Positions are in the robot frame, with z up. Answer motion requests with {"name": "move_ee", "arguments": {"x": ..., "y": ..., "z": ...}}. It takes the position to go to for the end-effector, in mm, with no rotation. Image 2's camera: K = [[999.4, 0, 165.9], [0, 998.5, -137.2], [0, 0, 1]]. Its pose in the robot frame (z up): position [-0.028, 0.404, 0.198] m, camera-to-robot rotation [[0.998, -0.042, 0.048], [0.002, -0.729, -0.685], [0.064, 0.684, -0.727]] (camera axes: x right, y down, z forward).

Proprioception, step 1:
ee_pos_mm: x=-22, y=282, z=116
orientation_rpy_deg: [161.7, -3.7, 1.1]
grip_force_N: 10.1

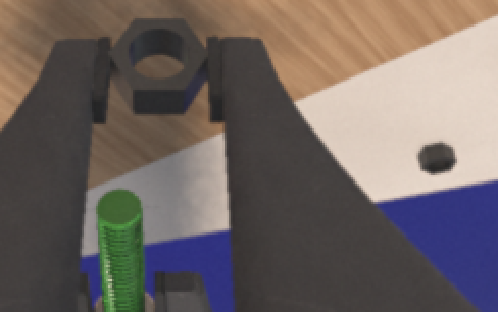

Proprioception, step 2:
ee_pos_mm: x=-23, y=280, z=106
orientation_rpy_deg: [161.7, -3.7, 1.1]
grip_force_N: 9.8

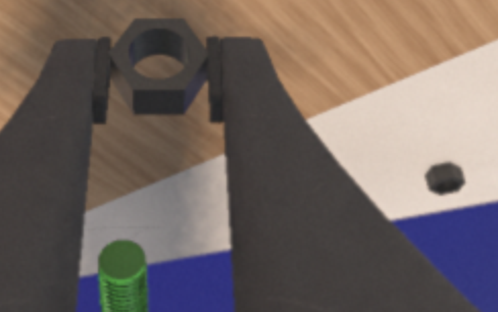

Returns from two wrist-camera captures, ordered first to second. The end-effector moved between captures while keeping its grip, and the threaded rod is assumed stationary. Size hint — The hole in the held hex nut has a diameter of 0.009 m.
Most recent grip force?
9.8 N
